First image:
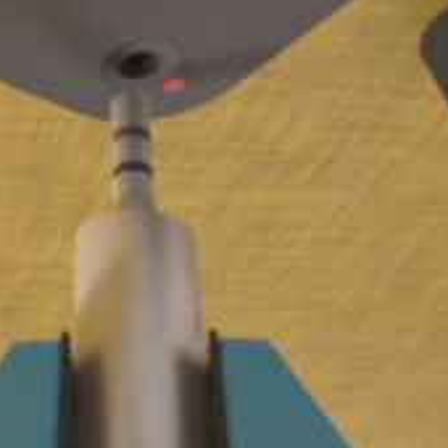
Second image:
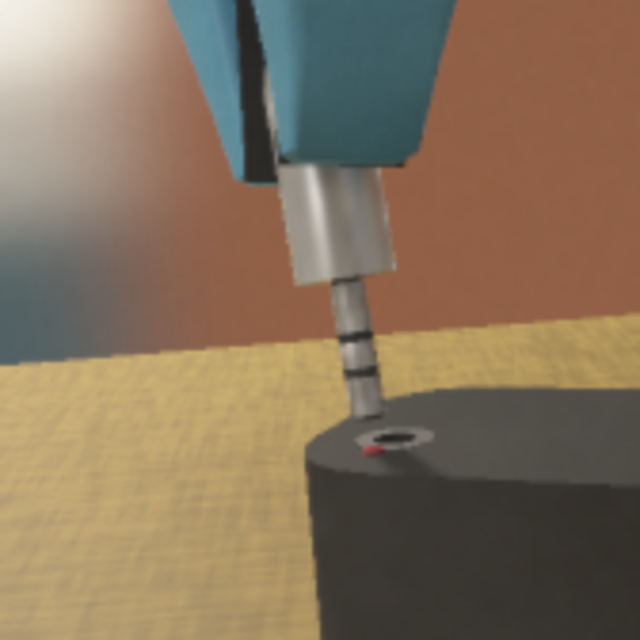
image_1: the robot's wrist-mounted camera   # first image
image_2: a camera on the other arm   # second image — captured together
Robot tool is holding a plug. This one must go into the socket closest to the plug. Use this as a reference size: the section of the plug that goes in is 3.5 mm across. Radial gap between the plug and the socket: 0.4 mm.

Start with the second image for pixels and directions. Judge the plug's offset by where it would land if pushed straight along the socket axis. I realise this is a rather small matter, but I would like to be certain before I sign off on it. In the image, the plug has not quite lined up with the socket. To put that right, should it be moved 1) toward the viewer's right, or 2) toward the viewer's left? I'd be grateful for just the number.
1
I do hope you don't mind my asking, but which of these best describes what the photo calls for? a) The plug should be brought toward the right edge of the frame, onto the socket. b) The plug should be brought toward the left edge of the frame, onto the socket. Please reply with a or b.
a
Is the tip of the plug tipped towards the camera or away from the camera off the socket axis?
Towards
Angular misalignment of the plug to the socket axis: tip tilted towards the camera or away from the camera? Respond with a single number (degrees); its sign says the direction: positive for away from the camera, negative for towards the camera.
-11
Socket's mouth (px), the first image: (139, 65)
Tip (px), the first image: (130, 97)
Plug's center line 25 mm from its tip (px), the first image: (140, 380)
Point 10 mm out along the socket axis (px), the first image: (166, 156)
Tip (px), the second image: (369, 419)
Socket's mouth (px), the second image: (394, 438)
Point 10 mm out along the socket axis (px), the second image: (387, 338)
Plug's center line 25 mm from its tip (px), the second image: (327, 167)
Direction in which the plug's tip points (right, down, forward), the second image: [0.16, 0.99, 0.03]
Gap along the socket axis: 2.0 mm
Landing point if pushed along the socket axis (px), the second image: (370, 439)
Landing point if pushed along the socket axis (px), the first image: (125, 80)
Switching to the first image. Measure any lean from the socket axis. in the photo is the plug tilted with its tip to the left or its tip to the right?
right
